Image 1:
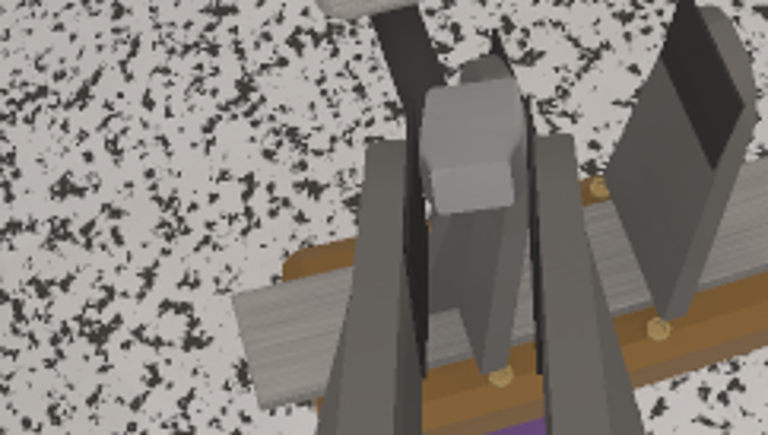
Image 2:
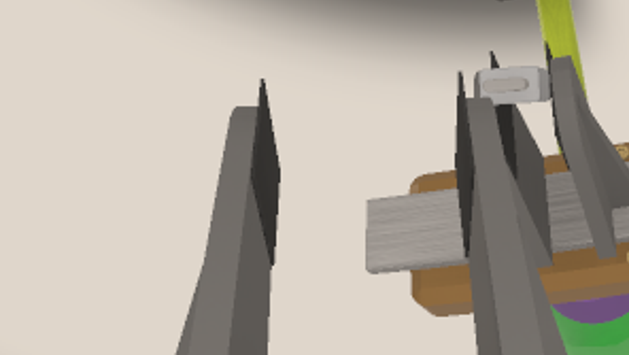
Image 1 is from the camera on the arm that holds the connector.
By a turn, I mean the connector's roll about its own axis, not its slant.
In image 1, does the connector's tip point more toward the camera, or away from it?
Away
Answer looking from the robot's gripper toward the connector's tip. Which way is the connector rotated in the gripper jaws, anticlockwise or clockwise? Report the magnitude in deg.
6 degrees anticlockwise
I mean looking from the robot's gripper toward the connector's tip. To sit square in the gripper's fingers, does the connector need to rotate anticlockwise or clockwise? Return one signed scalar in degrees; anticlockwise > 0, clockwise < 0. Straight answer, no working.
-6
